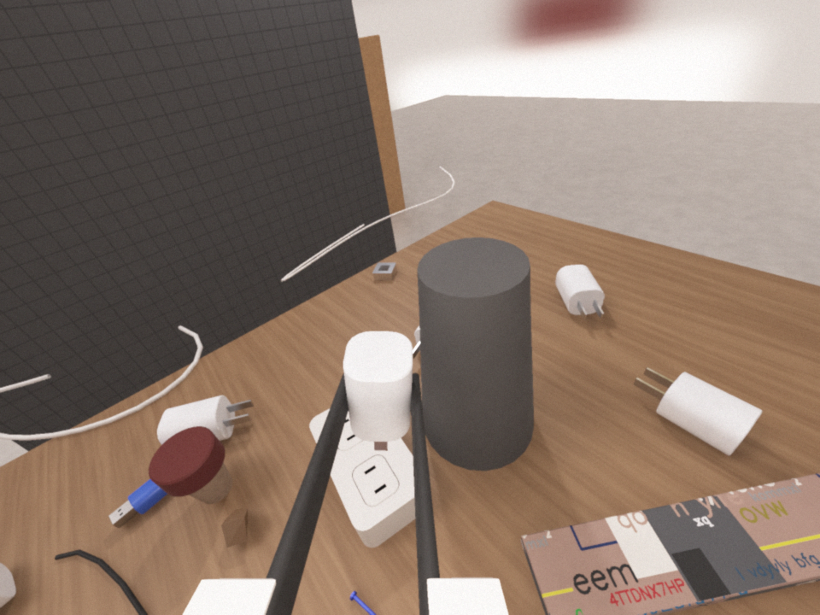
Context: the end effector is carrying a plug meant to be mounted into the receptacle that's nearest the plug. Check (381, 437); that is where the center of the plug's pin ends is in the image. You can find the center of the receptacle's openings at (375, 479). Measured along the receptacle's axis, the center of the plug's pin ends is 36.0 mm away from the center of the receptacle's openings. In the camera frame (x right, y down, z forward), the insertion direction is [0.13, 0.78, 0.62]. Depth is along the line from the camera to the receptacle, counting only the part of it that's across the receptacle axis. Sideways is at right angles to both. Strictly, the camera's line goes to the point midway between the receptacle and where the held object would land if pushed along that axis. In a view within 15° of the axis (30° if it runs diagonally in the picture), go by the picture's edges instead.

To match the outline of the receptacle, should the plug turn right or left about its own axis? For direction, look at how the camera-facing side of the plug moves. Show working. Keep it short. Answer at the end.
Across its tip, its midline runs from (375, 437) to (388, 438)
Matched to the receptacle, that would run from (376, 440) to (387, 435)
So it's rolled about 31° left
So: Right
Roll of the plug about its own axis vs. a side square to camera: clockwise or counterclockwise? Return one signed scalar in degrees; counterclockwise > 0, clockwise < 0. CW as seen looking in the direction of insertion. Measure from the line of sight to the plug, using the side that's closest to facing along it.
-5
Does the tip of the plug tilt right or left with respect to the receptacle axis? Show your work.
Tip at (381, 437)
50 mm back along its center line: (379, 366)
If it were straight, that would be at (359, 370)
The difference has a component of 19.7 px right
At about 2.48 px/mm, that's 19.7 / 2.48 = 7.9 mm
Its top leans asin(7.9 / 50) = 9° that way, so its tip points left
So: Left
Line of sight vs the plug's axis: 33°
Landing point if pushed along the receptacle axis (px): (393, 473)
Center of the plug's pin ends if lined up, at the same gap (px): (360, 444)
